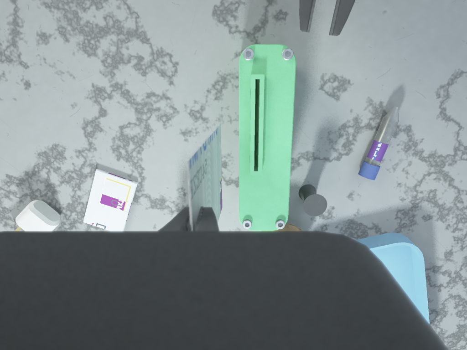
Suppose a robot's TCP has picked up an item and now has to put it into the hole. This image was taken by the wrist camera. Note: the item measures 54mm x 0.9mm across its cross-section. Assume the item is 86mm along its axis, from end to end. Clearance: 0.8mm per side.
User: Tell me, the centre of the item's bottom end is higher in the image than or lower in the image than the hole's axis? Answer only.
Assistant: lower

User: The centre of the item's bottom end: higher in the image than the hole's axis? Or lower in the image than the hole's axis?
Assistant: lower

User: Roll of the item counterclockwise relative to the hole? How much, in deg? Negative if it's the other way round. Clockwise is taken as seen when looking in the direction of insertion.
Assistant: 0

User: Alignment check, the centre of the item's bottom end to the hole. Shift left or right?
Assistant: right
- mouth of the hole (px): (256, 127)
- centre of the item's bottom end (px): (220, 167)
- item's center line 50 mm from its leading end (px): (208, 196)
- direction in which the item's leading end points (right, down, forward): [0.06, -0.30, 0.95]

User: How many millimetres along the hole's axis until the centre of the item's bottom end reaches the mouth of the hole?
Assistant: Unclear from nearly end-on: roughly 0 to 13 mm. A side view would help.
